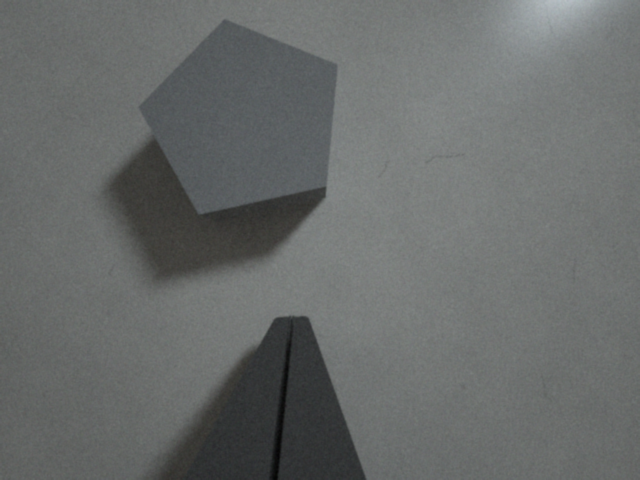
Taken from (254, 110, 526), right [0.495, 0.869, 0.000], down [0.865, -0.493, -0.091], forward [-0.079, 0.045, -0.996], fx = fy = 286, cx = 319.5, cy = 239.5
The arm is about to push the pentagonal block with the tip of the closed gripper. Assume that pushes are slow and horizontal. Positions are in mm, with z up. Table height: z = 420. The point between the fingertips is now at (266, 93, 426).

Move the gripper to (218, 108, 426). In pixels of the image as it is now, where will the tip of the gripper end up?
(265, 182)

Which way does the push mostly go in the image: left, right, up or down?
up

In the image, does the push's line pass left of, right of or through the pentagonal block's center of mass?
Through it

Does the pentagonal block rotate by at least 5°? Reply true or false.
false
